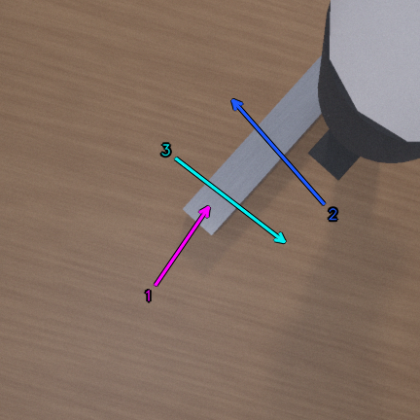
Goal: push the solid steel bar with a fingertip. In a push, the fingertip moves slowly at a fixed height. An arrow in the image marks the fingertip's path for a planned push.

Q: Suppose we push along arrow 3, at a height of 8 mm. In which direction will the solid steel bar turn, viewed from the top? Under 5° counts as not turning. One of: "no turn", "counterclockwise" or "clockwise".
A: counterclockwise
